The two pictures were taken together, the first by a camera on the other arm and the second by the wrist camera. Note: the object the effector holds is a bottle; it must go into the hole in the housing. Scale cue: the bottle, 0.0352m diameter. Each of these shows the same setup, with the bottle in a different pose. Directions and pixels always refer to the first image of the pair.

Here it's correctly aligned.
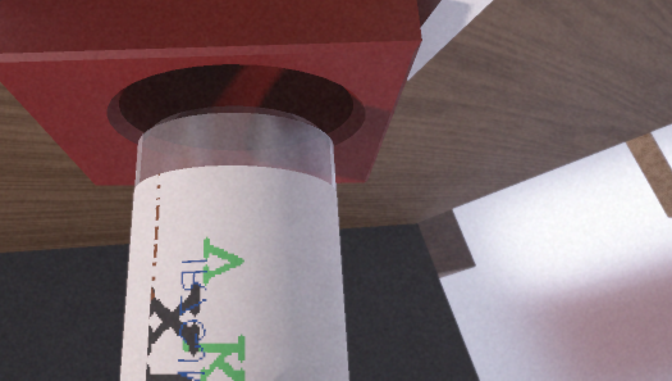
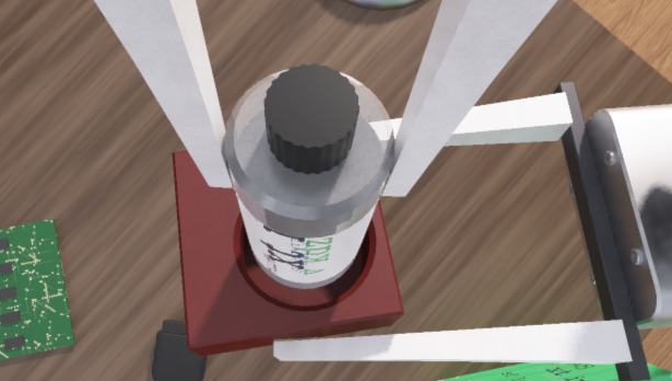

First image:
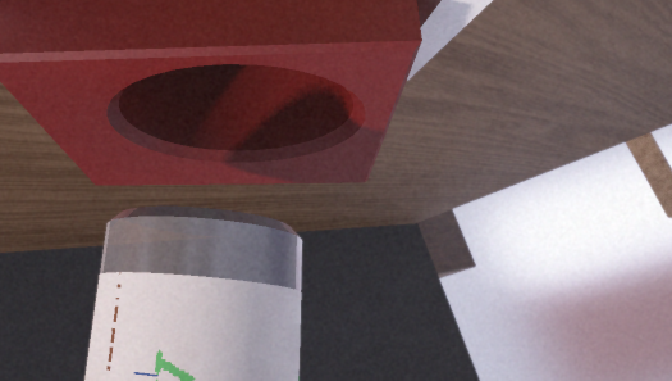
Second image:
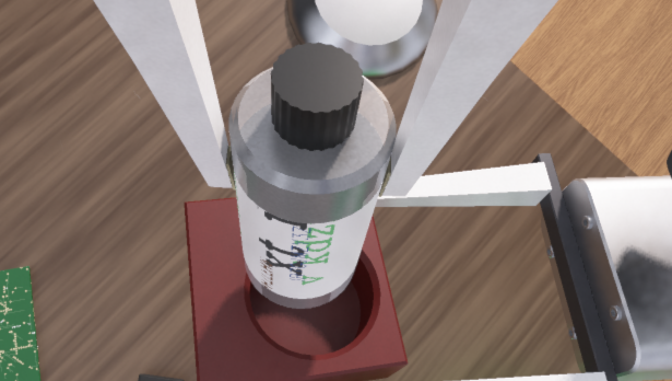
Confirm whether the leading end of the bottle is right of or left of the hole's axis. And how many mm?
left, 5.2 mm
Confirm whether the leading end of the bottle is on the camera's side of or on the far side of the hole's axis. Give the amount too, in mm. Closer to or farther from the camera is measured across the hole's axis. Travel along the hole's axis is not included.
far side, 6.1 mm
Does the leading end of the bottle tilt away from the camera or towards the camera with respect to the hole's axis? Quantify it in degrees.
towards, 4°
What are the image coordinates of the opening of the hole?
(235, 122)
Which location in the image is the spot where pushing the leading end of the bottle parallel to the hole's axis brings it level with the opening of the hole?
(207, 133)
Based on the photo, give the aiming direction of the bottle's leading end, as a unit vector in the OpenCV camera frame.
[0.08, -0.92, 0.38]
